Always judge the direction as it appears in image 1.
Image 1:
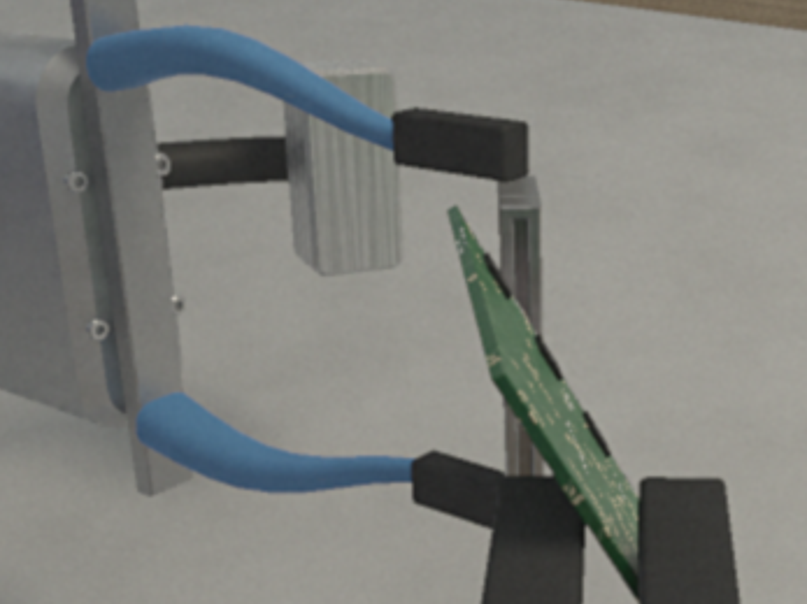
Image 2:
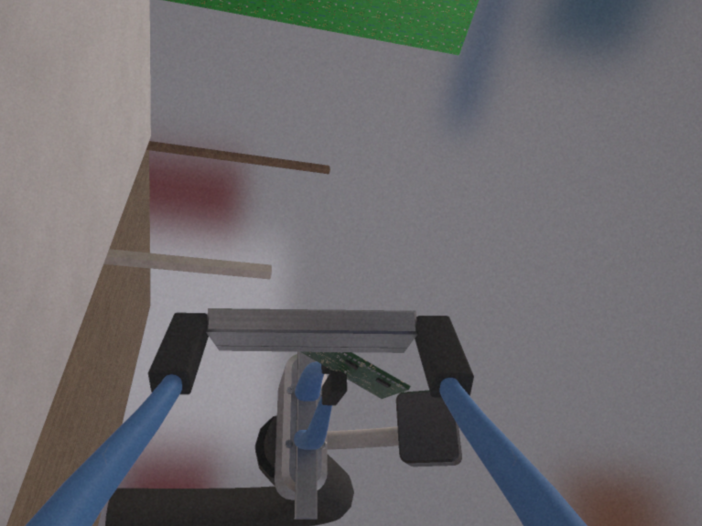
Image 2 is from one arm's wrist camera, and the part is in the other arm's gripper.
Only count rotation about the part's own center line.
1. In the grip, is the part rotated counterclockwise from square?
Yes
